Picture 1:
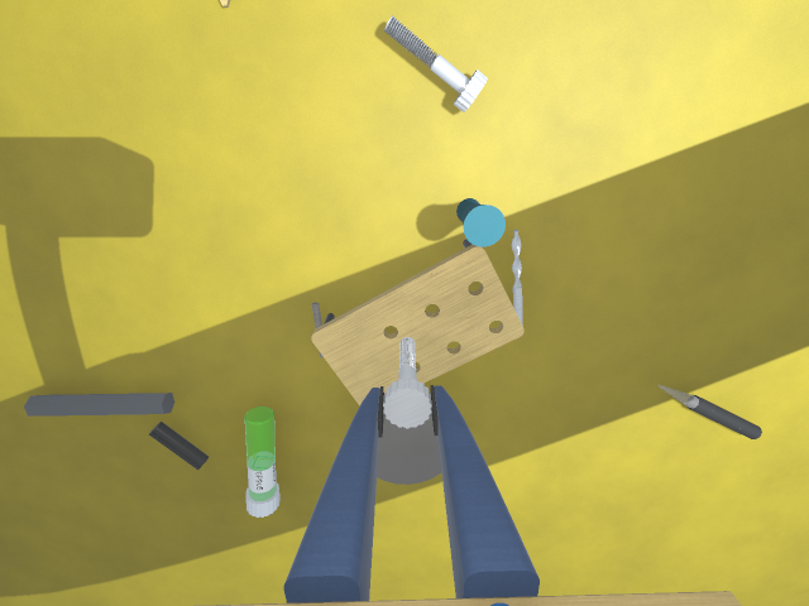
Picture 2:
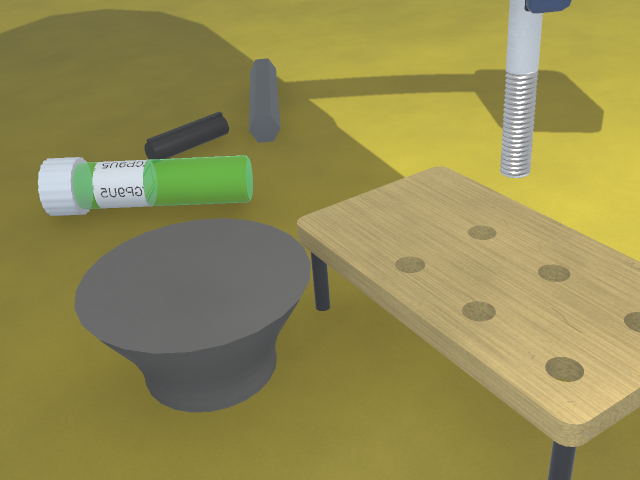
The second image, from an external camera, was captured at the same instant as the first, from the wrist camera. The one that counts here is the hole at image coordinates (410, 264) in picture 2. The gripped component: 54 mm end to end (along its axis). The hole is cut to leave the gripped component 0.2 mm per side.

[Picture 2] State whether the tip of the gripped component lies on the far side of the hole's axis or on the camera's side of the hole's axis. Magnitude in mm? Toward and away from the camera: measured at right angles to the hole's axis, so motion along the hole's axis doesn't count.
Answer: Far side, 10.8 mm
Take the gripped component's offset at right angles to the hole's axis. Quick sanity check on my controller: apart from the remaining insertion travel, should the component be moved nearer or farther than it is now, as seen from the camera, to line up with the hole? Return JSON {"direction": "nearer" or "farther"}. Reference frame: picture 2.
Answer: {"direction": "nearer"}
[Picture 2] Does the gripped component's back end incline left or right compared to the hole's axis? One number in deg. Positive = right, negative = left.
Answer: 0
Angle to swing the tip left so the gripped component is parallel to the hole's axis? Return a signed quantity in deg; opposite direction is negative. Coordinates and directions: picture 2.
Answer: 0
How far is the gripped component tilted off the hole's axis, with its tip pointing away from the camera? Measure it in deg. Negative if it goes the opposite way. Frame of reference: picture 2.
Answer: -1
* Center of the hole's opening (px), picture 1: [413, 367]
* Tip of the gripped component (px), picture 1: [407, 343]
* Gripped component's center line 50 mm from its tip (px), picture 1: [407, 402]
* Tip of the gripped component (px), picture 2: [515, 172]
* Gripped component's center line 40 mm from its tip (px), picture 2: [525, 20]
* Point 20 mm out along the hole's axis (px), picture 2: [409, 201]
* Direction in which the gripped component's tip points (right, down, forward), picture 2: [0.07, 0.86, 0.50]
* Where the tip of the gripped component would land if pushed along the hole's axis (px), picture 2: [509, 247]
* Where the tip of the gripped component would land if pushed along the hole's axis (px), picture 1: [407, 323]
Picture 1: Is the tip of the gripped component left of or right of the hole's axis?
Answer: Left
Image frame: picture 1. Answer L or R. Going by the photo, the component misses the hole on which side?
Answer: L
